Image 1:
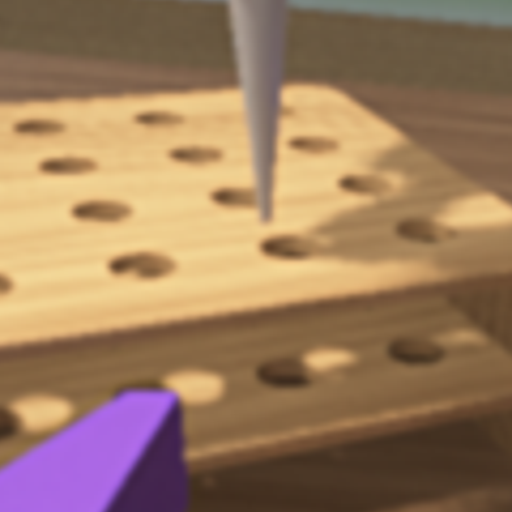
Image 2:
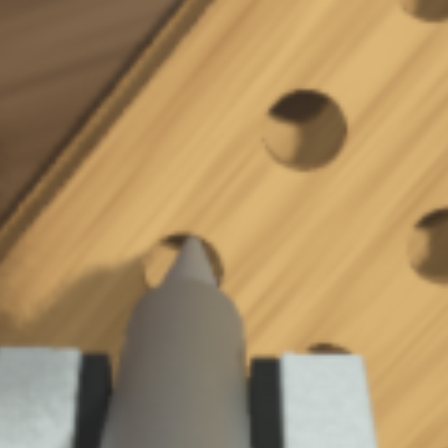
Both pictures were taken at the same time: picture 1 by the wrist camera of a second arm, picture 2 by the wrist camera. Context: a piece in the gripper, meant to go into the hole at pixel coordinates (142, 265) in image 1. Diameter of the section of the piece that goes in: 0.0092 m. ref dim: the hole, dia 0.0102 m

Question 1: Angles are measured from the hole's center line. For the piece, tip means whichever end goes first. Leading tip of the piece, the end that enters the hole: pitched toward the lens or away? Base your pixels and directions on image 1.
Away

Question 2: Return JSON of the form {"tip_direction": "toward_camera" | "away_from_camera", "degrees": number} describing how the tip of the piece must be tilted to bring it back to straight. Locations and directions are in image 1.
{"tip_direction": "toward_camera", "degrees": 6}

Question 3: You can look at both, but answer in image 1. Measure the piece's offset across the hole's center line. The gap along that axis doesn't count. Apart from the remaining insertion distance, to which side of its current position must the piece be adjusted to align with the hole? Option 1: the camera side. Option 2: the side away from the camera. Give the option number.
1

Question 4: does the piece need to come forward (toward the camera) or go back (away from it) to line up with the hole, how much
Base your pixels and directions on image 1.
forward, 3 mm

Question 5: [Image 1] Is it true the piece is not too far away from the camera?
No

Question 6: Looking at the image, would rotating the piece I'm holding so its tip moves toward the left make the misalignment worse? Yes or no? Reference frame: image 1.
No

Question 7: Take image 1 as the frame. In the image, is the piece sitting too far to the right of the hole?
Yes

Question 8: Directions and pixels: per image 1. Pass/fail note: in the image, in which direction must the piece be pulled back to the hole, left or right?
Left
